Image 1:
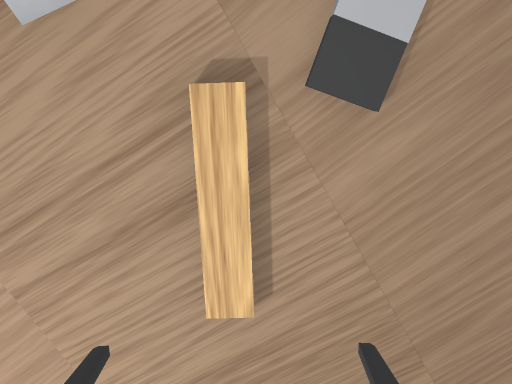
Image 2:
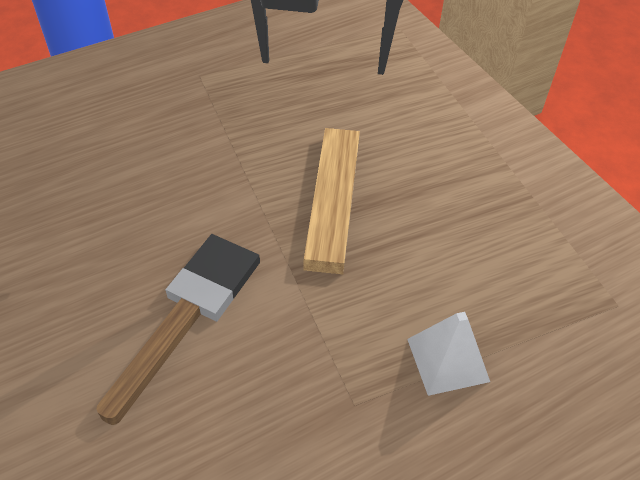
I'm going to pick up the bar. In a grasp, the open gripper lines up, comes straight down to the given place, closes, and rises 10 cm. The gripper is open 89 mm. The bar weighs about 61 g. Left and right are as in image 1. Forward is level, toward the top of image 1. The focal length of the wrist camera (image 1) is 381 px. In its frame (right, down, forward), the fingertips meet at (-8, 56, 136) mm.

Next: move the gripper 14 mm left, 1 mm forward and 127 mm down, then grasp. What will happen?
The fingers miss it, and close on air.
